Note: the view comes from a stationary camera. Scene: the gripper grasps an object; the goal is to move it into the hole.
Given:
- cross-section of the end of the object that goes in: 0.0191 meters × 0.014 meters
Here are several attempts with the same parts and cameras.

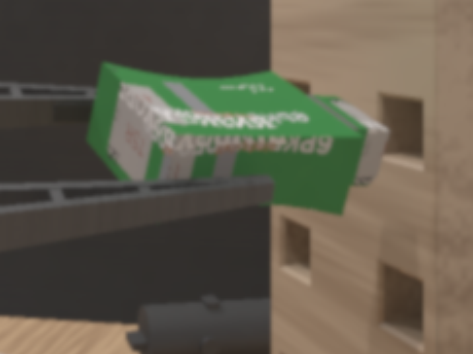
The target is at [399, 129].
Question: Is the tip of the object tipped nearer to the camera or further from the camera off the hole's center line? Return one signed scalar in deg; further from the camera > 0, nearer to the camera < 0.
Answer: 11

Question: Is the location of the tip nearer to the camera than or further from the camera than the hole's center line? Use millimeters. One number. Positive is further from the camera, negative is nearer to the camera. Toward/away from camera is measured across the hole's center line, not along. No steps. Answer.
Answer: -1.2

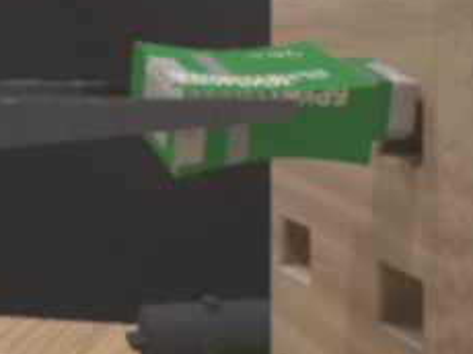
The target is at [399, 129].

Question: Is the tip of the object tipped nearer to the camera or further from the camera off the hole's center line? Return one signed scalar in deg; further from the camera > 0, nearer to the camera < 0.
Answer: 0

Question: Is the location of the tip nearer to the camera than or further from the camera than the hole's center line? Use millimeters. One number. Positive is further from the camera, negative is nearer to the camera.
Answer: -1.2

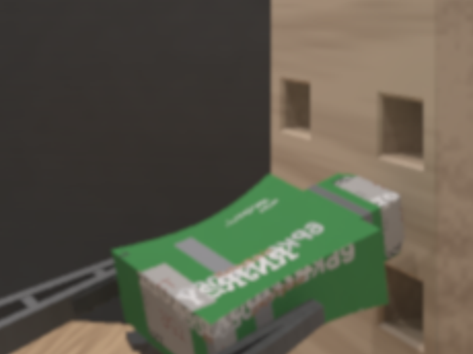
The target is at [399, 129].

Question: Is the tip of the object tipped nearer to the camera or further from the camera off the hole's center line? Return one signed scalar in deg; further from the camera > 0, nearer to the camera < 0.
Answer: 9

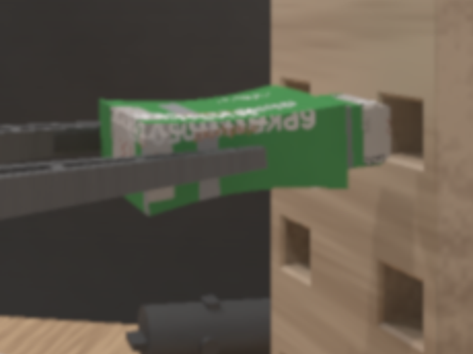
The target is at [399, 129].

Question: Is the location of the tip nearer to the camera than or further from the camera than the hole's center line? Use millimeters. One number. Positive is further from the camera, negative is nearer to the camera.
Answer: -1.6

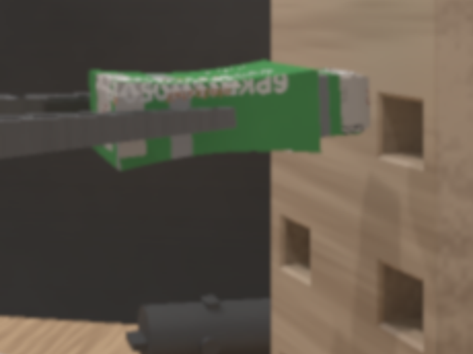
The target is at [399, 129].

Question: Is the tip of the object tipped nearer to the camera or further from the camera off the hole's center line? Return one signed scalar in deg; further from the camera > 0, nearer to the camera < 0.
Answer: -5

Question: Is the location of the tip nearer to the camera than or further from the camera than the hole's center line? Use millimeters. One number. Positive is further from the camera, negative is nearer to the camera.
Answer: 3.1

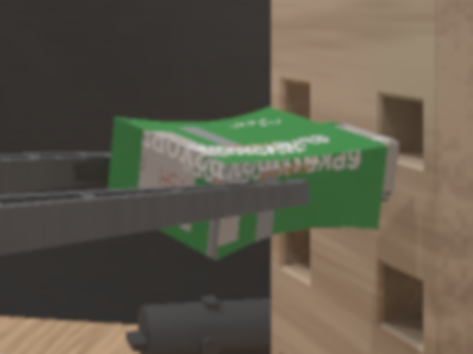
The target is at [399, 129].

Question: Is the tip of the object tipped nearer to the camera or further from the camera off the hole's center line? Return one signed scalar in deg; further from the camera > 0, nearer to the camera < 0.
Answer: 19
